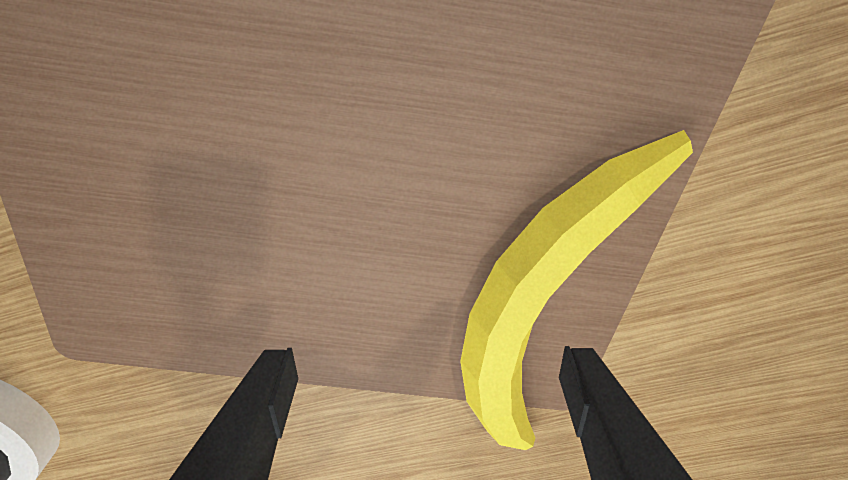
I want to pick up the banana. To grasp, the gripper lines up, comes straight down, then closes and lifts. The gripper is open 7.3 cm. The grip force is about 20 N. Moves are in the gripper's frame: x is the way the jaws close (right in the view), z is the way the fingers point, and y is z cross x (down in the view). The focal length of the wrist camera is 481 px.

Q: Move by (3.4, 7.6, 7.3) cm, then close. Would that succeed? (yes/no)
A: yes

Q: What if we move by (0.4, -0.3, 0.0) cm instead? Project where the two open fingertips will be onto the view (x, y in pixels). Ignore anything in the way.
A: (307, 355) and (576, 353)

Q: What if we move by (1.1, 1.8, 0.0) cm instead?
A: (341, 405) and (589, 404)

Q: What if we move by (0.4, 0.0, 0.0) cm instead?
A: (309, 362) and (574, 361)

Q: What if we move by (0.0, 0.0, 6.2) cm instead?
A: (332, 243) and (522, 241)

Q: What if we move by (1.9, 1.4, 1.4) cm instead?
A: (372, 359) and (604, 358)

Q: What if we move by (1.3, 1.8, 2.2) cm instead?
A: (358, 350) and (577, 349)

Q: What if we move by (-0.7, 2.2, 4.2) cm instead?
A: (311, 321) and (507, 320)
